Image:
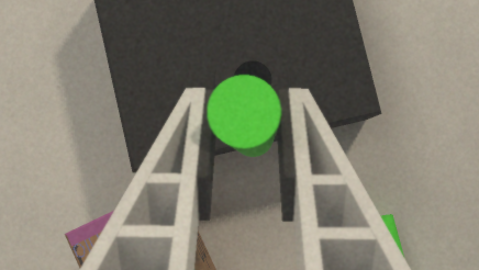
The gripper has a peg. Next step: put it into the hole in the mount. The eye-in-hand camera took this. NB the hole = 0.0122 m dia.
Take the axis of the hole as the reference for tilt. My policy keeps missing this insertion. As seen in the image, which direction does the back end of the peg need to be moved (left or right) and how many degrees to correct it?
Right, 2 degrees

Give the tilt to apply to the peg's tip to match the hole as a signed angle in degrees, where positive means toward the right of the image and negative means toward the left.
-2°

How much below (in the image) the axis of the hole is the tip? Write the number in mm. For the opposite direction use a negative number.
20

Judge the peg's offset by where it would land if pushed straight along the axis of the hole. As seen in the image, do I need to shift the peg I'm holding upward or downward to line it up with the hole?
upward

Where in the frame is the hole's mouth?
[252, 79]

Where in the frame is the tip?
[252, 136]

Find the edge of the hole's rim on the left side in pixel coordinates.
[233, 79]

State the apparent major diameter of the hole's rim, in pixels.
39 px

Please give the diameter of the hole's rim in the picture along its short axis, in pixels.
38 px

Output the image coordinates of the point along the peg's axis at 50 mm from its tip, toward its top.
[248, 123]

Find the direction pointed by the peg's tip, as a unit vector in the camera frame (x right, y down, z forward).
[0.05, 0.08, 1.00]

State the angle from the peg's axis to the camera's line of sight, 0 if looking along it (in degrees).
3 degrees

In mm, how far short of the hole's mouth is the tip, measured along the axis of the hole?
Hard to tell when looking along the axis: about 20 to 43 mm. A side view would settle it.

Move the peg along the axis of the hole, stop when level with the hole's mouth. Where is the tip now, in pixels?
[251, 141]
